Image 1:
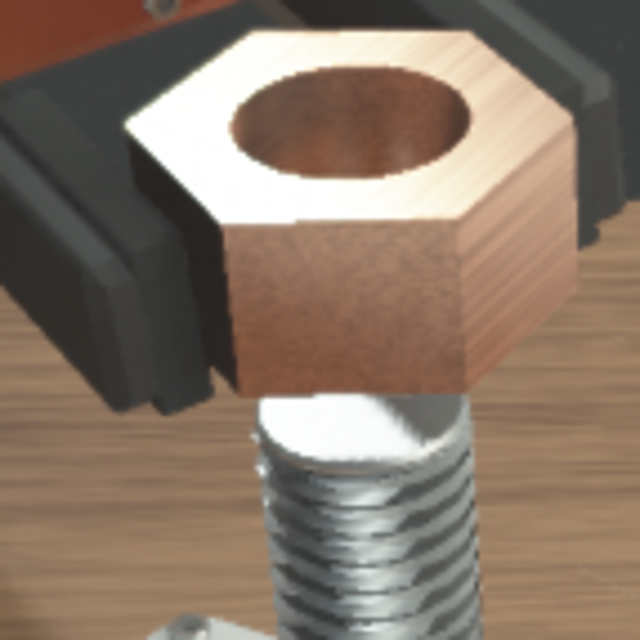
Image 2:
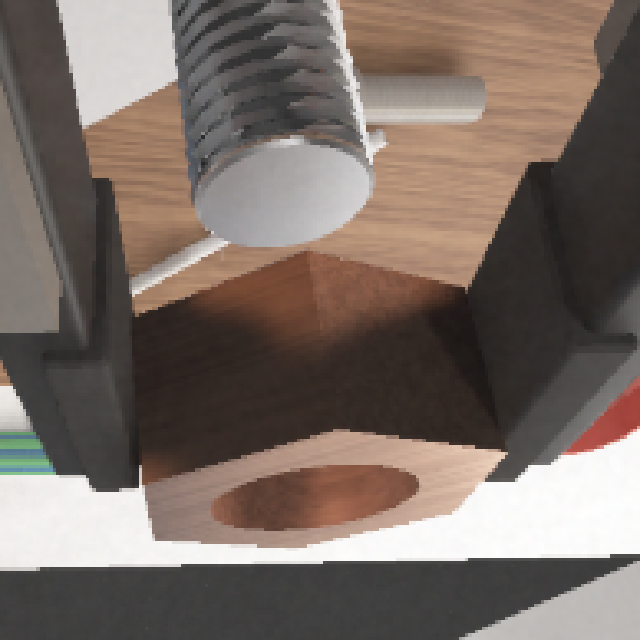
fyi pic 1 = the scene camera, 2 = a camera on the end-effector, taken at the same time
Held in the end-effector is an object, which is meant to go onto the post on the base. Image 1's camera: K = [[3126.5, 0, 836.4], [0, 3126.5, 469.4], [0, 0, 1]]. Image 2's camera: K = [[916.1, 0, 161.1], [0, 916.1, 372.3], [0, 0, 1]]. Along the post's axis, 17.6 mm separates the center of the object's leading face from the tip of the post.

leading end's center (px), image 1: x=364, y=294
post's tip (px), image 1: x=362, y=404
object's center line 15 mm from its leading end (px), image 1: x=354, y=168
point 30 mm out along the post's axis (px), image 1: x=342, y=162
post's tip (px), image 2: x=284, y=200
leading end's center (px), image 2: x=288, y=344
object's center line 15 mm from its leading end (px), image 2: x=306, y=456
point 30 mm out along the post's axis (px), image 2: x=321, y=416
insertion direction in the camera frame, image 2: [-0.08, -0.90, 0.43]
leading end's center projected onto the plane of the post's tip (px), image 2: x=270, y=227
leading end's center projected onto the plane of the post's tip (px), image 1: x=374, y=434
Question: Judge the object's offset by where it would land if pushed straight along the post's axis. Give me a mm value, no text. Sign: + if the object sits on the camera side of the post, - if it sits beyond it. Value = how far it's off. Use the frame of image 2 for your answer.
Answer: -6
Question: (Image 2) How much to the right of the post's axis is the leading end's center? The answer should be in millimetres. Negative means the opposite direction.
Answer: -2
